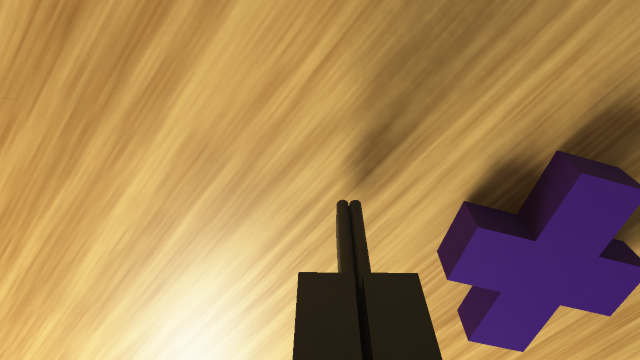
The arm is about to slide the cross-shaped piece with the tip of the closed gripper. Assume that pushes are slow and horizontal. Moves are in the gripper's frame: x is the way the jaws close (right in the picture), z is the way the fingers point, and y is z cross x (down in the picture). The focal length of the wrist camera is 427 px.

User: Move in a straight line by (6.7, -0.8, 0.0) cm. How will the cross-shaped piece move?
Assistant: It slides, and turns clockwise by about 30° (seen from above).

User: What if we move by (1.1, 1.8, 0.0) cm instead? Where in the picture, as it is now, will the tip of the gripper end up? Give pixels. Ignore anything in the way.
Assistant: (375, 258)

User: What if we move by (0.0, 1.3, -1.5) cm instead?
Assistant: (348, 274)
